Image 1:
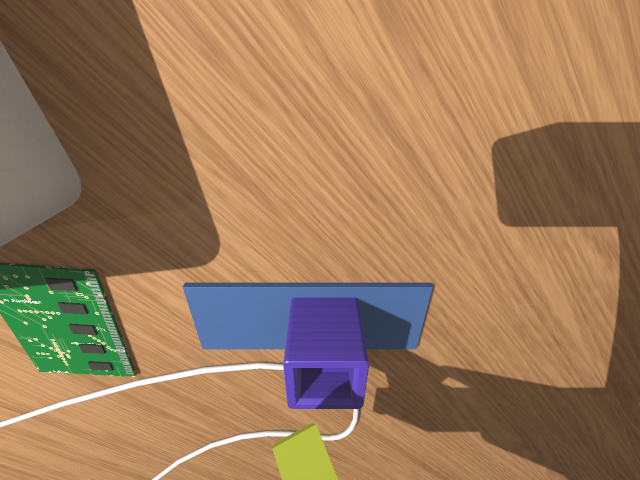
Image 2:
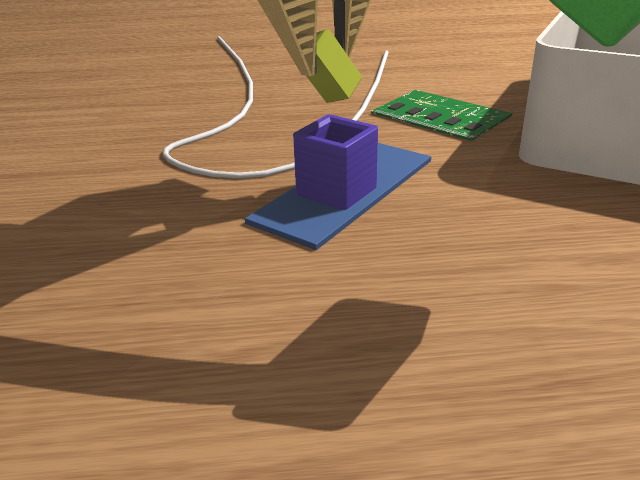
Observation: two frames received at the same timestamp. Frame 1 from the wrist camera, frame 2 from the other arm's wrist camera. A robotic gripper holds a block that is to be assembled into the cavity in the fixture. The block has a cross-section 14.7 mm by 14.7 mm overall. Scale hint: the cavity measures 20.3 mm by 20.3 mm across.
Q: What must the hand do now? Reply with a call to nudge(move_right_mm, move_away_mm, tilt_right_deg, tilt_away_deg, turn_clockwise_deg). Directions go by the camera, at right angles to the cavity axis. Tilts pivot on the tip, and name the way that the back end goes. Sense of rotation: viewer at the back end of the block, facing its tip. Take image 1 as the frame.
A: nudge(11.0, -2.3, -26, -23, 0)
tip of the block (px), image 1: (293, 434)
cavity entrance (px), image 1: (325, 387)
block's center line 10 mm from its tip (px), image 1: (305, 468)
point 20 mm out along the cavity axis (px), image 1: (326, 448)
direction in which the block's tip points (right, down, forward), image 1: [-0.43, -0.74, 0.51]
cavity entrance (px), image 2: (335, 129)
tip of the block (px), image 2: (345, 91)
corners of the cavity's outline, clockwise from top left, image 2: (305, 132), (330, 118), (365, 127), (341, 141)
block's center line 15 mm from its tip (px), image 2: (327, 67)
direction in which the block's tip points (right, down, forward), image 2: [0.56, 0.62, 0.55]
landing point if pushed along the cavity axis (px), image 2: (345, 121)
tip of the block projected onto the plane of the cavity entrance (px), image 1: (296, 390)
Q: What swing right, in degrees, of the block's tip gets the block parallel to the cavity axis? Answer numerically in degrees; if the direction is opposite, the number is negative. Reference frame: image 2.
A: -33
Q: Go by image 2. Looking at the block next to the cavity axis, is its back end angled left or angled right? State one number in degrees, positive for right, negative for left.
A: -33
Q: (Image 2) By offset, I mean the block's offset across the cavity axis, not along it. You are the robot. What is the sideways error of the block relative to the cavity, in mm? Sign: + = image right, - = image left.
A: +5 mm
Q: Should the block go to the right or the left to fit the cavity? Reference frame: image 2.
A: It should go to the left.
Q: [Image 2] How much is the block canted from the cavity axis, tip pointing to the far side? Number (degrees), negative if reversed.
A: +10
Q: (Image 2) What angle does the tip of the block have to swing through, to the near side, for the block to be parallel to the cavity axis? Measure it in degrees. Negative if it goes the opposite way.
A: +10
